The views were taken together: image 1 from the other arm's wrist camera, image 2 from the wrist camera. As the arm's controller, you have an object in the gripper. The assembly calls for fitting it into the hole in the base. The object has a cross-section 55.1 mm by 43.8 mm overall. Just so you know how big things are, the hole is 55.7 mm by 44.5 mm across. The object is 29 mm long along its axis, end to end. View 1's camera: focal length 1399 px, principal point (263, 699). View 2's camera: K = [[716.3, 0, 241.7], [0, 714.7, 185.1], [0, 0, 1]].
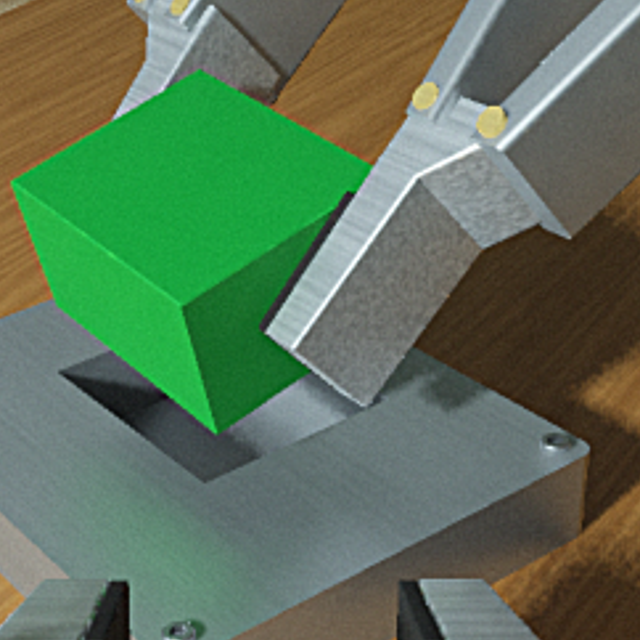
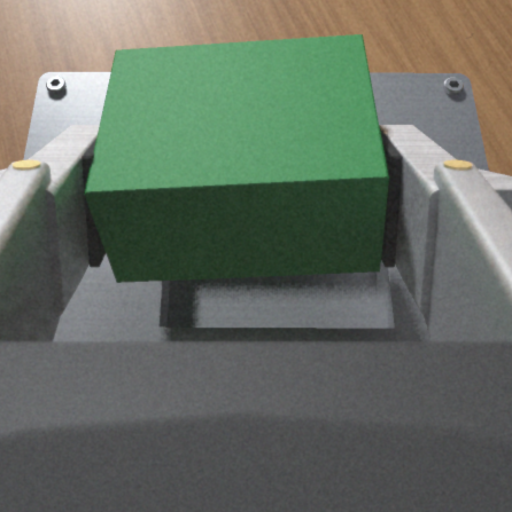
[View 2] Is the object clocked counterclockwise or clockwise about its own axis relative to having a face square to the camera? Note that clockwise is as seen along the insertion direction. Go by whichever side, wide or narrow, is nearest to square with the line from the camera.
Clockwise
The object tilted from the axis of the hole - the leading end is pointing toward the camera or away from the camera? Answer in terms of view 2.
Toward
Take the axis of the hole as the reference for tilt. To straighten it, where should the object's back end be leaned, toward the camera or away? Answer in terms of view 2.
It should be leaned toward the camera.
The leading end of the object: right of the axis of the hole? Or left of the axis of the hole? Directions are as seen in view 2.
Left
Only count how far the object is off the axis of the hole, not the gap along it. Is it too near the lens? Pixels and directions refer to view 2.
No
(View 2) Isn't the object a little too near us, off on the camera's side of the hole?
No
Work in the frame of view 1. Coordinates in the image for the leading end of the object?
(224, 308)
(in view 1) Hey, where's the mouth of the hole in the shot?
(218, 384)
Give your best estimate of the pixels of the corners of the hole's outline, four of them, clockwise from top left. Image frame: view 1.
(56, 371), (229, 302), (389, 398), (204, 483)
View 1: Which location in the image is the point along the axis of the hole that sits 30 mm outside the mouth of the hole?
(203, 244)
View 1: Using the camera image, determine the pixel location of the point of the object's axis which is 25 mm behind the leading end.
(195, 194)
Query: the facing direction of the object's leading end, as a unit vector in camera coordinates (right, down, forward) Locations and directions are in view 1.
[0.19, 0.58, 0.79]
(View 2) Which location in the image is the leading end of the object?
(247, 200)
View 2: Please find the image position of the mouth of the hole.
(274, 243)
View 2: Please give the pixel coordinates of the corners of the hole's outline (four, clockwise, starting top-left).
(169, 168), (377, 169), (394, 328), (159, 327)
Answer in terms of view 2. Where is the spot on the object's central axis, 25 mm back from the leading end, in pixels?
(237, 119)
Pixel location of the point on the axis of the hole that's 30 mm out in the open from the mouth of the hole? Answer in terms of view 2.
(280, 181)
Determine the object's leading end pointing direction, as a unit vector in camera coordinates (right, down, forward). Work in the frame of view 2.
[0.08, 0.68, 0.73]
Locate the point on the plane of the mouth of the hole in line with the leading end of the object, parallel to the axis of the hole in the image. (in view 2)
(246, 239)
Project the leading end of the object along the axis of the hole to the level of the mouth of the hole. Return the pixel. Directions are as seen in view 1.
(233, 400)
